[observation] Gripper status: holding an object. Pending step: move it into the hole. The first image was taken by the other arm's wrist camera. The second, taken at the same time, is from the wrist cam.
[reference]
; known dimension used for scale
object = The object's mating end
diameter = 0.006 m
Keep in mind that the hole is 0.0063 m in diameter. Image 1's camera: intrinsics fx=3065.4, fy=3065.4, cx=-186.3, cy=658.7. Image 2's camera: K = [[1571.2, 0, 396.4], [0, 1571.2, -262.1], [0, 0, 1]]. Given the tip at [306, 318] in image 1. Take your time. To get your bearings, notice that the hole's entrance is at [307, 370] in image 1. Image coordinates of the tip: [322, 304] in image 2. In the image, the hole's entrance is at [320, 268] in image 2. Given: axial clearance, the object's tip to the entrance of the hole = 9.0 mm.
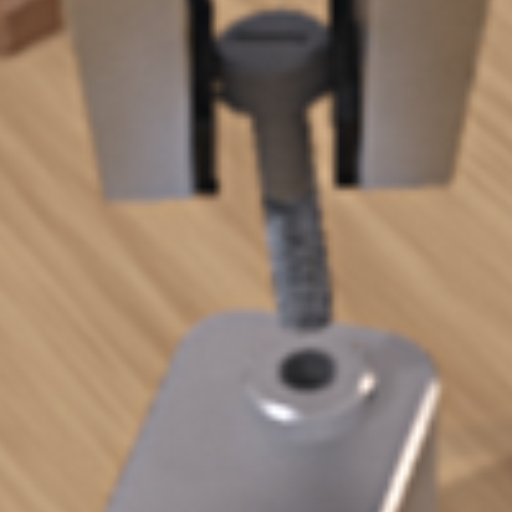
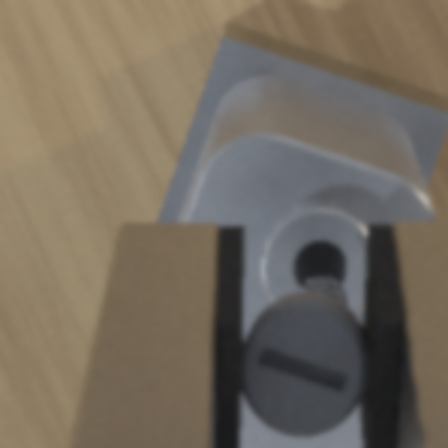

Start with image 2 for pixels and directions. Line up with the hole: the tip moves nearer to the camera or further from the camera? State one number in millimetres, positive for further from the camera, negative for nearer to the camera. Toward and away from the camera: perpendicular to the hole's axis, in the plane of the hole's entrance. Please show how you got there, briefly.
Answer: Image 2: tip at [322, 304], hole at [320, 268]
Image 1: tip at [306, 318], hole at [307, 370]
Let g be the gap along the axis, d the offset away from image 2's camera, and s the offset to the right in image 2
s ≈ 0.0 mm
In image 2 it looks 3.7 mm out along the axis: 0.29 g + 0.96 d = 3.7
In image 1 it looks 5.4 mm out along the axis: 0.7 g - 0.72 d + 0.06 s = 5.4
Solving: g = 8.9 mm, d = 1.2 mm
=> -1.2

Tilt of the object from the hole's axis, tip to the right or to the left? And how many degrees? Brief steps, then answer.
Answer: Tip at [322, 304]
30 mm back along its center line: [305, 360]
If it were straight, that would be at [328, 413]
The difference has a component of 19.5 px to the left
At about 11.23 px/mm, that's 19.5 / 11.23 = 1.7 mm
Its back end leans asin(1.7 / 30) = 3° that way, so its tip points to the right
=> Right, 3°

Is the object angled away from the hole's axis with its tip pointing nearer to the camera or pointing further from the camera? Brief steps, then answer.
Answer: If it were straight, the object would be seen about 18° from end-on
It's seen about 9° from end-on
Its back end leans 18 - 9 = 9° nearer to the camera, so its tip points further from the camera
=> Further
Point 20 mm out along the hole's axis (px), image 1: [302, 232]
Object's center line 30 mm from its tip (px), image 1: [274, 70]
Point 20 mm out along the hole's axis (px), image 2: [323, 327]
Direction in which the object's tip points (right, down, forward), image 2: [0.00, 0.19, 0.98]
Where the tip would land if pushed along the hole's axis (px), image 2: [320, 279]
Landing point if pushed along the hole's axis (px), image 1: [308, 378]

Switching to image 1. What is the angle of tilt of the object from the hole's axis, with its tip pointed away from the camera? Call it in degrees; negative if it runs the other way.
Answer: -9

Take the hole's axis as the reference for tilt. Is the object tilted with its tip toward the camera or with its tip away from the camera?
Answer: It's tilted 9° with its tip toward the camera.
